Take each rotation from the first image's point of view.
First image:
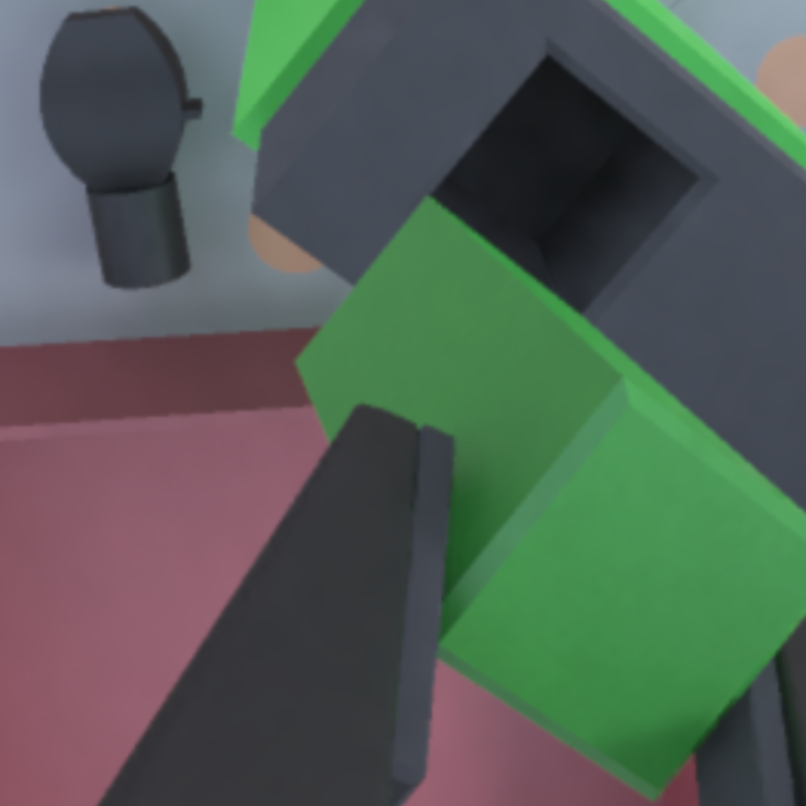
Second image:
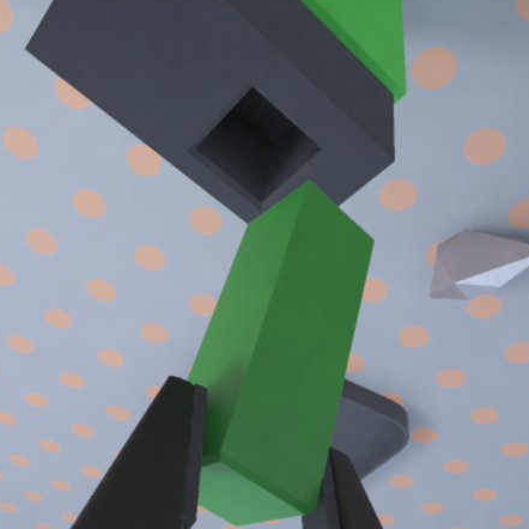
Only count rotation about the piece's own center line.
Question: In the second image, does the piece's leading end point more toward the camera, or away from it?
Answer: Away

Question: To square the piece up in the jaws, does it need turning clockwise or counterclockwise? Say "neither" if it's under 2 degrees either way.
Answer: Counterclockwise
